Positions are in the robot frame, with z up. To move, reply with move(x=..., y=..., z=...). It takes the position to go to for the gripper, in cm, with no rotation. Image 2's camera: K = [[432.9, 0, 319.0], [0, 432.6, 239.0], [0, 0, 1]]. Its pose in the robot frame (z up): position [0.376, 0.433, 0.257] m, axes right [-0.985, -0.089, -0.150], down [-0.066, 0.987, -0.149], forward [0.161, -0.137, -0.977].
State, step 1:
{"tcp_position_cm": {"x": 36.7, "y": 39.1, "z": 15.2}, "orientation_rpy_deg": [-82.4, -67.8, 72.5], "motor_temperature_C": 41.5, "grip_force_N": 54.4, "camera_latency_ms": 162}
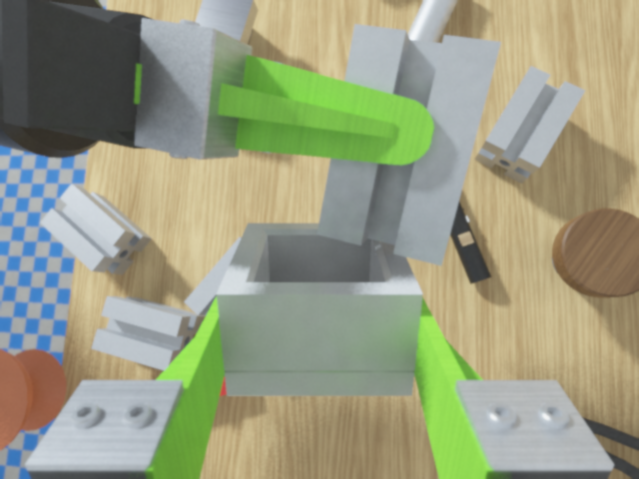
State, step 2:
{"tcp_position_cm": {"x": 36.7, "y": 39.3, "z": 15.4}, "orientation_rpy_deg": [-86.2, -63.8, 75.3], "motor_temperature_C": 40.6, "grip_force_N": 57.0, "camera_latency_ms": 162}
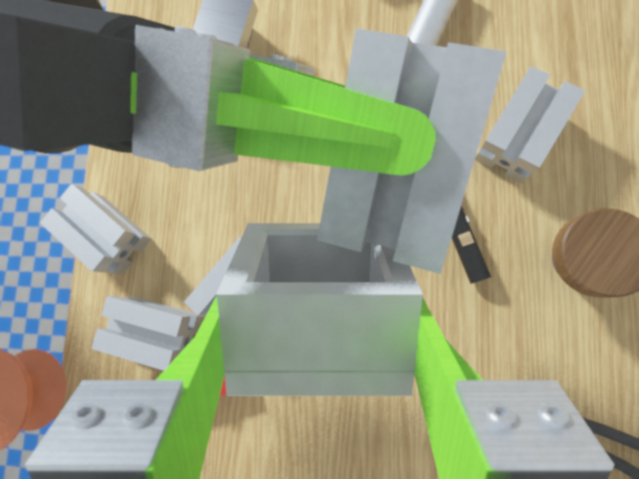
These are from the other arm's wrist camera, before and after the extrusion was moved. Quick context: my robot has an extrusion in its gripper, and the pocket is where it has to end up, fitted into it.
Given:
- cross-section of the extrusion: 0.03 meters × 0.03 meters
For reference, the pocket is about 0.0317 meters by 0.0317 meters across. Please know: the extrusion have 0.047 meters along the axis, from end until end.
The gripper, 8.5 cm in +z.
move(x=36.7, y=39.3, z=23.9)

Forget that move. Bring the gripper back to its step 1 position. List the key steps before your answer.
Now at {"x": 36.7, "y": 39.3, "z": 15.4}
Move by {"x": 0.0, "y": -0.2, "z": -0.2}
x: 36.7 + 0.0 = 36.7
y: 39.3 - 0.2 = 39.1
z: 15.4 - 0.2 = 15.2
=> move(x=36.7, y=39.1, z=15.2)

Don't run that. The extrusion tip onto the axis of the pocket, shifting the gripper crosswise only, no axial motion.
move(x=38.5, y=39.5, z=15.7)

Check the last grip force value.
57.0 N
